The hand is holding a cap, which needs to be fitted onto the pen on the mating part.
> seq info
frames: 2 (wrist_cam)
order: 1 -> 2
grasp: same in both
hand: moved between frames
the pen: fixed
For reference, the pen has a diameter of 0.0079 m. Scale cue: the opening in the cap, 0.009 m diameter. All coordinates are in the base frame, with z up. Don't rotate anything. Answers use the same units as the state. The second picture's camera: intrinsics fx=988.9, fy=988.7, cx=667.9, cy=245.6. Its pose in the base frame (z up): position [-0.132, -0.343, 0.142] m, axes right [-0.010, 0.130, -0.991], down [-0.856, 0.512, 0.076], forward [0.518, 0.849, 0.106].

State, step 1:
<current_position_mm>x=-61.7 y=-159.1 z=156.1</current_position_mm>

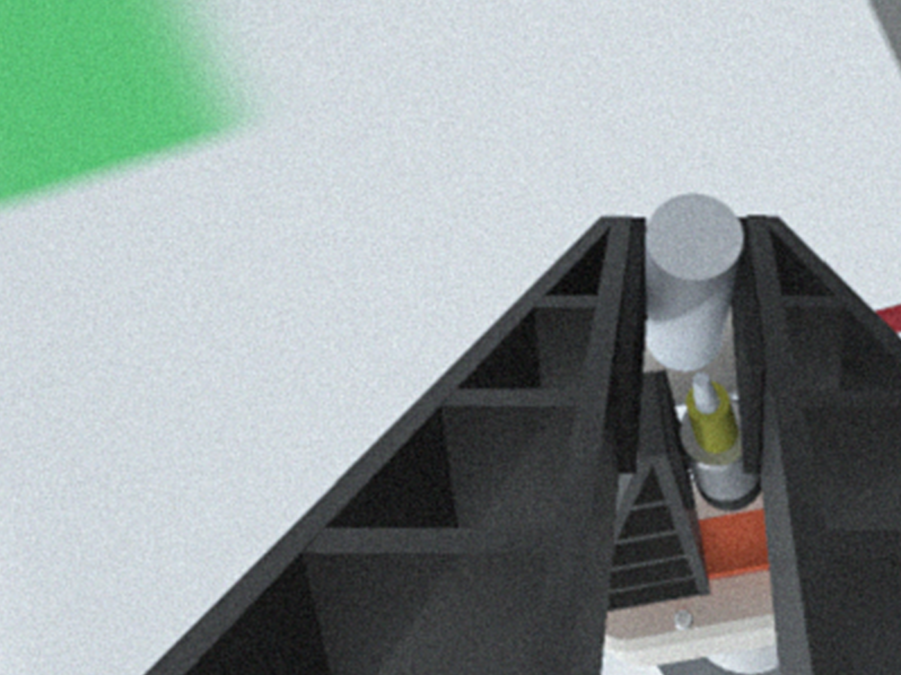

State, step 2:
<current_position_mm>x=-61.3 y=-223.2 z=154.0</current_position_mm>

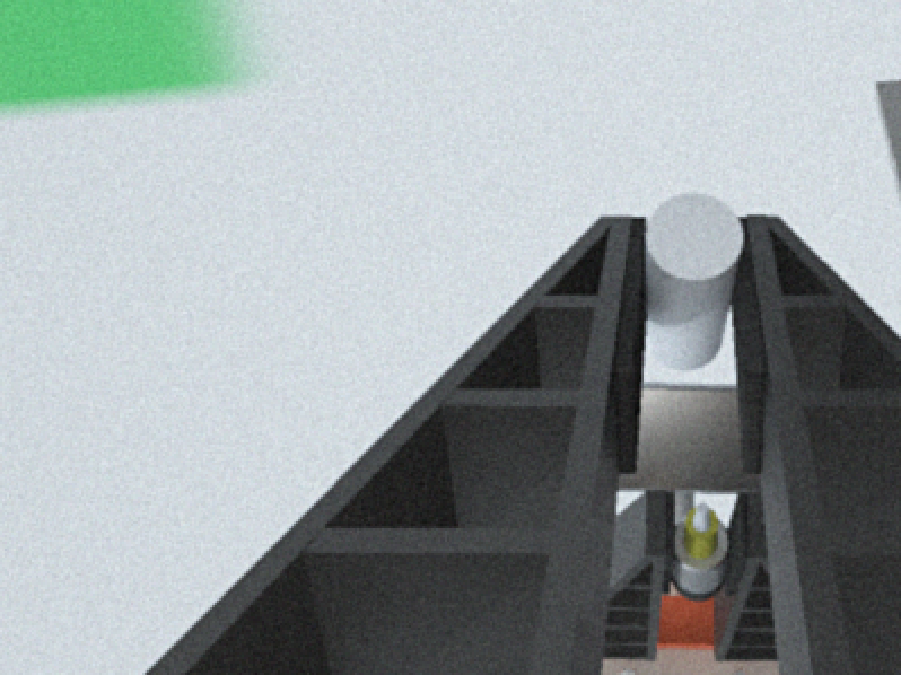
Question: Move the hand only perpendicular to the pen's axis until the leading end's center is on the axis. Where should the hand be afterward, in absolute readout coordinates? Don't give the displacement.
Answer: x=-68.2 y=-222.7 z=150.0

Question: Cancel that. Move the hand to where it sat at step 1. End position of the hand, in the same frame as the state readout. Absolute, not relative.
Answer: x=-61.7 y=-159.1 z=156.1
